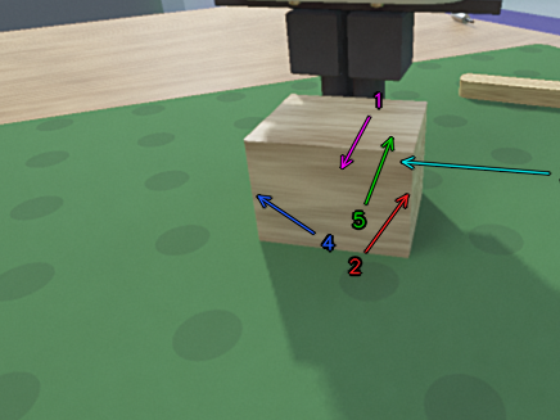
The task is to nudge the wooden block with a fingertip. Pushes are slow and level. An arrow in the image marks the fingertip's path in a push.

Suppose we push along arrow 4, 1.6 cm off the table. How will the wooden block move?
It slides, and turns clockwise by about 25° (seen from above).
